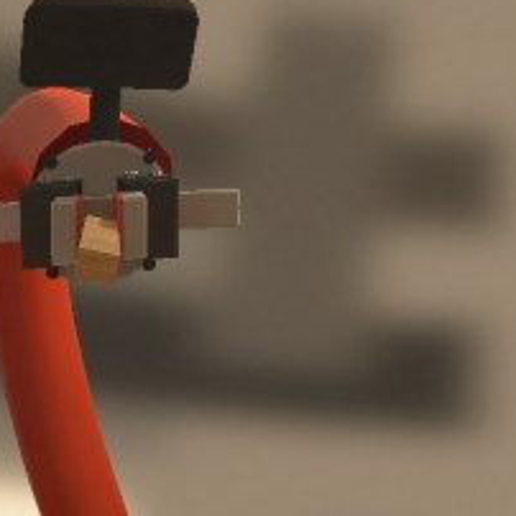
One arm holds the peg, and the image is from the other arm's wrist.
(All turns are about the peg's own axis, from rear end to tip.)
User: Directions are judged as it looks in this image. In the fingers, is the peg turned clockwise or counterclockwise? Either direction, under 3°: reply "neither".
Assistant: clockwise
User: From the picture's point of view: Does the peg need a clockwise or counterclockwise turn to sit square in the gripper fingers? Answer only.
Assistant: counterclockwise
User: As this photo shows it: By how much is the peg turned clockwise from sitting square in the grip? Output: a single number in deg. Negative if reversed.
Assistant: 16
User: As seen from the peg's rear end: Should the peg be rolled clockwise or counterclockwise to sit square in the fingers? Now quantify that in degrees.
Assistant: clockwise, 16°
